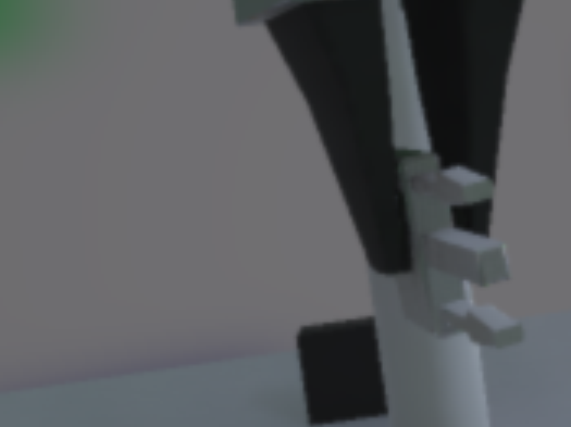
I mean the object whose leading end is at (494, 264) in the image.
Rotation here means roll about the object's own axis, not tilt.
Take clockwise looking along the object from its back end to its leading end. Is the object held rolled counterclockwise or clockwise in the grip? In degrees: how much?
clockwise, 6°

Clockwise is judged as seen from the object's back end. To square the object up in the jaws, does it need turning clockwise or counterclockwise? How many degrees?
counterclockwise, 6°
